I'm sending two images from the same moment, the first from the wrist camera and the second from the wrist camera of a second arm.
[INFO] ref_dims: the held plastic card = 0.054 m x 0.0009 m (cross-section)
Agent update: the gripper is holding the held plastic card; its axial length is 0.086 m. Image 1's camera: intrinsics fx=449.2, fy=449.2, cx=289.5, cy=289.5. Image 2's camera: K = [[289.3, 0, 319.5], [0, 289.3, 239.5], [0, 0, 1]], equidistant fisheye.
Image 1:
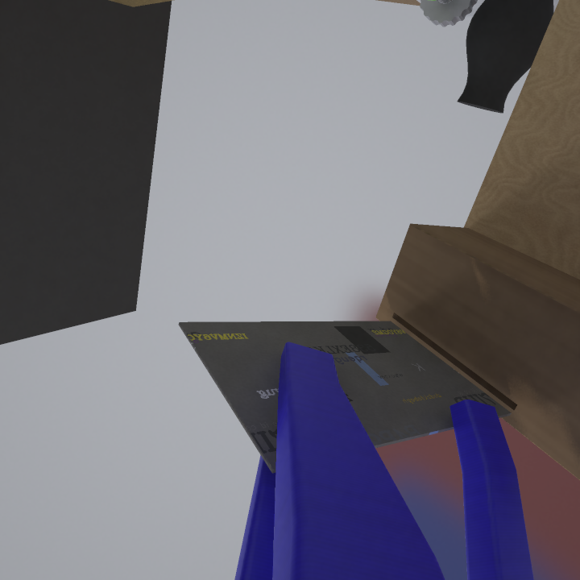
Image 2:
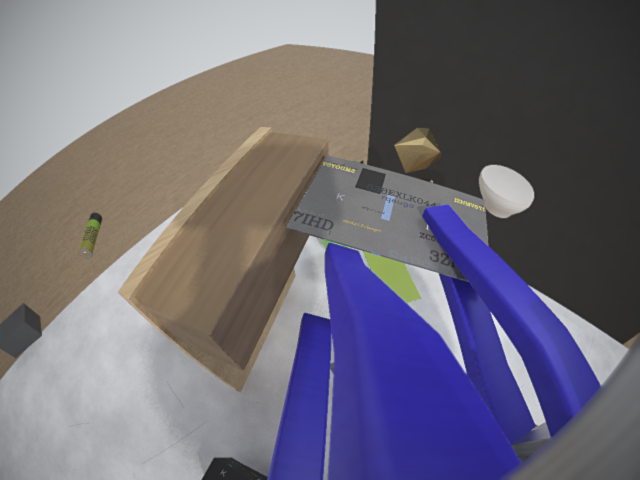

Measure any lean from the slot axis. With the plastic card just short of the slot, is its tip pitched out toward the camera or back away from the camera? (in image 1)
Back away from the camera

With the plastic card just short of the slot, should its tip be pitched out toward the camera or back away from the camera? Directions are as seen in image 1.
Out toward the camera

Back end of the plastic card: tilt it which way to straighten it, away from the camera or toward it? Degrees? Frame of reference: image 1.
Away from the camera, 3.0°

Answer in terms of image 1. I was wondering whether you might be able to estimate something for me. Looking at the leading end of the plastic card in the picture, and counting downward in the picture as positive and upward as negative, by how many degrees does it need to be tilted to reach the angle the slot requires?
-3.2°

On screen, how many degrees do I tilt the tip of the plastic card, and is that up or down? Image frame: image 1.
3.2°, up

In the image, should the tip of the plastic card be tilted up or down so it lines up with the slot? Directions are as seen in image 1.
up

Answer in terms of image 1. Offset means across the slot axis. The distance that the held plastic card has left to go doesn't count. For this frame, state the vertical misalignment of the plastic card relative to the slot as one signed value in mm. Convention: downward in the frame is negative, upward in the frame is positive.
-2.1 mm

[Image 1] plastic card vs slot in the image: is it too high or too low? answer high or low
low
